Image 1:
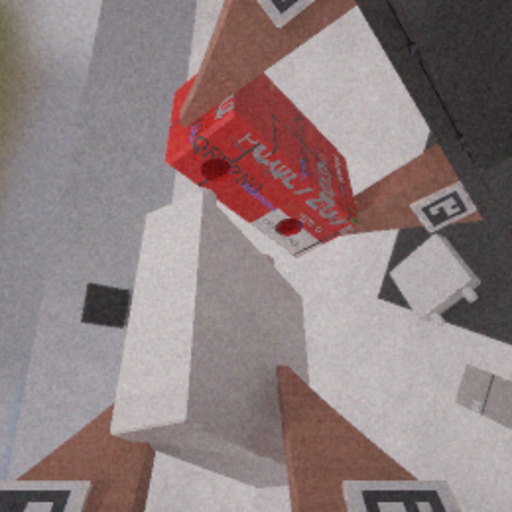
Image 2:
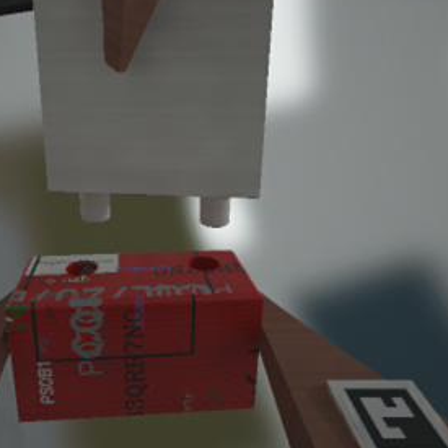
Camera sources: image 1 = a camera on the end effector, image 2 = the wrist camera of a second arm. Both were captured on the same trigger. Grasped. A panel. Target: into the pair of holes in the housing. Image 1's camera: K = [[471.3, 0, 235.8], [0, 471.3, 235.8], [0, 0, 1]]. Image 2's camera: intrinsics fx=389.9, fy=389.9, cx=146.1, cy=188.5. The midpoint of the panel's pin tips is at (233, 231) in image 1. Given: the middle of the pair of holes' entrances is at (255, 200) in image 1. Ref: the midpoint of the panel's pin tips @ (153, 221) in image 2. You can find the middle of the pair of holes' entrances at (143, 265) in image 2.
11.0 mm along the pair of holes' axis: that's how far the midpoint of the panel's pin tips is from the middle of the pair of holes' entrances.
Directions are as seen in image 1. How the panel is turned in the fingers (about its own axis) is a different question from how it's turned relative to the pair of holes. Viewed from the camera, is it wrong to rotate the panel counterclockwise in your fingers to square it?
Yes
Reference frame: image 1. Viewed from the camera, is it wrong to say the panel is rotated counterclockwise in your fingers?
No
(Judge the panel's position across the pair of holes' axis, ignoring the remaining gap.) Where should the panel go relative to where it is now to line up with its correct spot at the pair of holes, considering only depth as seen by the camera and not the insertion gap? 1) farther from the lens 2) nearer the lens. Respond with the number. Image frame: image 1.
2
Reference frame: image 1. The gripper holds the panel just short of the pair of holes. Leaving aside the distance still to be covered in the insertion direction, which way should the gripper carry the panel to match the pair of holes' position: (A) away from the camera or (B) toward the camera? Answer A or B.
B
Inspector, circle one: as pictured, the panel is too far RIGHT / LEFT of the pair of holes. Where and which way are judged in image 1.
Left
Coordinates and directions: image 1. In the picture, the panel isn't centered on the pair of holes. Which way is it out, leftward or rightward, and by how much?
Leftward, 6.5 mm
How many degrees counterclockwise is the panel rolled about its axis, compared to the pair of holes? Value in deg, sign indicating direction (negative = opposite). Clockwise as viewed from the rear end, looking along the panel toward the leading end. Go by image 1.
-11.4
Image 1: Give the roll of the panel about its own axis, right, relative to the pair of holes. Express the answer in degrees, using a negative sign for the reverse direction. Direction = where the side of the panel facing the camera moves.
+11.4
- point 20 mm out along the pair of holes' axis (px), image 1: (256, 253)
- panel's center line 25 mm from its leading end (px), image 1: (232, 306)
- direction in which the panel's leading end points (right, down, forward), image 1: [0.01, -0.79, 0.62]
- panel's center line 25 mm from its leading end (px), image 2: (153, 133)
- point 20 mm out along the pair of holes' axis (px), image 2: (142, 197)
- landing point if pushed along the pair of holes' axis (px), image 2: (153, 256)
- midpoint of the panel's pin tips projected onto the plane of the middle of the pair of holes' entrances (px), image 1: (233, 203)
